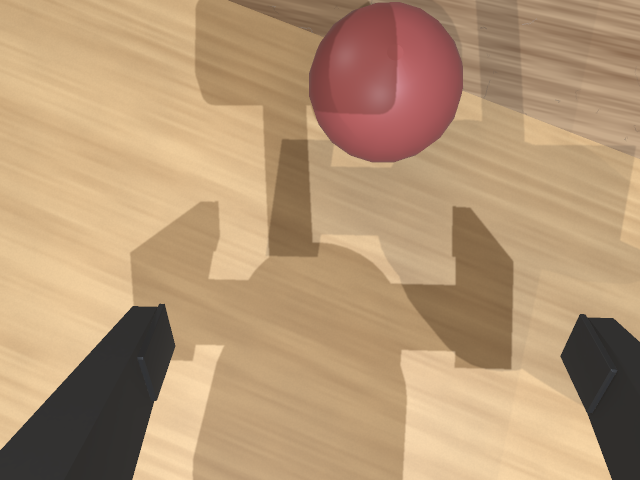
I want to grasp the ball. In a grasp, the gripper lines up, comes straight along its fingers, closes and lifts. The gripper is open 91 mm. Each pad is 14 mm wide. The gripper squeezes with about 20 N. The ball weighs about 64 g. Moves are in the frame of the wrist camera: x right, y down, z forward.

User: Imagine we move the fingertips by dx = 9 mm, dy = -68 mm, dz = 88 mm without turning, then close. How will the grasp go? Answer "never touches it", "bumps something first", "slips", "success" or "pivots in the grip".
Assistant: success

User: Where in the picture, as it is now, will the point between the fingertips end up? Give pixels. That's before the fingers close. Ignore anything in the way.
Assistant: (369, 125)

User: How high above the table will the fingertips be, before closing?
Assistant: 18 mm

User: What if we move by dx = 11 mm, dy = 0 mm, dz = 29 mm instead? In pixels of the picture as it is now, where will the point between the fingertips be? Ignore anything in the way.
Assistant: (397, 311)

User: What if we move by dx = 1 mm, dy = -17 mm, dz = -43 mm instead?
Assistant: (408, 266)
